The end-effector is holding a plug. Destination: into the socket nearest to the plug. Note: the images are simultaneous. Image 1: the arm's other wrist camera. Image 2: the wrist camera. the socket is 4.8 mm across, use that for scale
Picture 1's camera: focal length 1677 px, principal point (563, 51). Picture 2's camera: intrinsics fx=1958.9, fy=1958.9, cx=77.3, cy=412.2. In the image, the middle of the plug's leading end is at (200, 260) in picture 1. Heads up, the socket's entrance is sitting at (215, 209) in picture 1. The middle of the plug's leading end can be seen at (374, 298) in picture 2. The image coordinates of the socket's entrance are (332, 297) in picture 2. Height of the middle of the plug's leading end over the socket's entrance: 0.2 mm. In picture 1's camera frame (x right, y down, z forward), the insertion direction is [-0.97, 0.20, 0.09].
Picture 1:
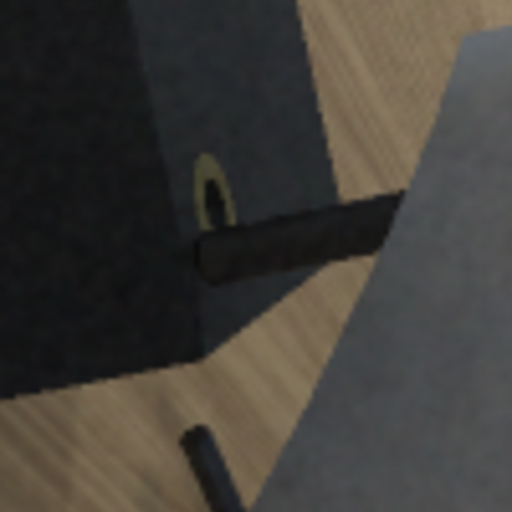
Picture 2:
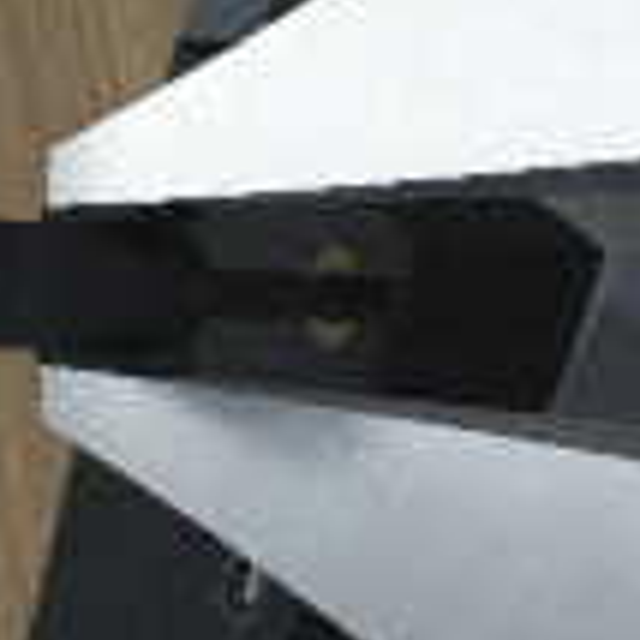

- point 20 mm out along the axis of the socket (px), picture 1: (477, 155)
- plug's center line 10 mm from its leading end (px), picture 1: (337, 232)
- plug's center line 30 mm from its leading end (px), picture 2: (40, 285)
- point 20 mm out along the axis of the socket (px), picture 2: (121, 288)
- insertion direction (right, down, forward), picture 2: [0.91, 0.01, 0.42]
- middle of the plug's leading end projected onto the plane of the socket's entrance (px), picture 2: (376, 298)
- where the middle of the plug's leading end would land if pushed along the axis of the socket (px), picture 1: (198, 260)

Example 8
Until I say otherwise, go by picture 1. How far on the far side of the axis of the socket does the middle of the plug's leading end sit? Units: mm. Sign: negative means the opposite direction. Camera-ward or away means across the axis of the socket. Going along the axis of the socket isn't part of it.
-5.8

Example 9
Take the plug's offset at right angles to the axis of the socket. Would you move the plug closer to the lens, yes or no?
No

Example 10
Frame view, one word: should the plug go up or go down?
up

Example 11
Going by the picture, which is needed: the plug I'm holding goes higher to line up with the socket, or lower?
higher
